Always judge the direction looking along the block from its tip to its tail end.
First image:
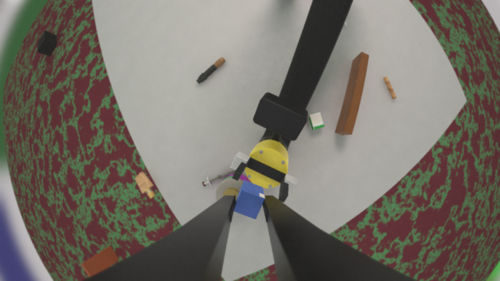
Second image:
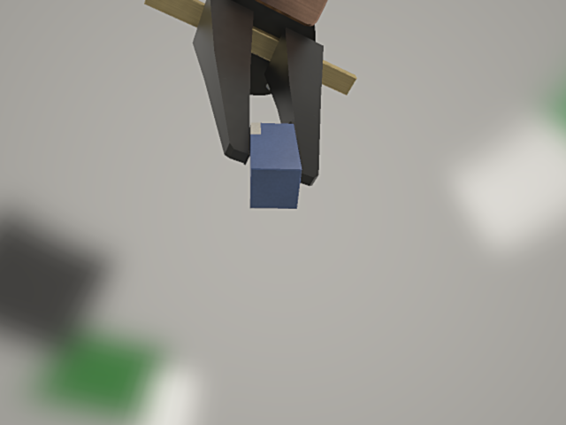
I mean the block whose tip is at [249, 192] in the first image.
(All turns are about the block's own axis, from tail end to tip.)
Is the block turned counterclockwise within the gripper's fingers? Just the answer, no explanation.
yes
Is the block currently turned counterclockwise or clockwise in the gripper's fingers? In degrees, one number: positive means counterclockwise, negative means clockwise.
22
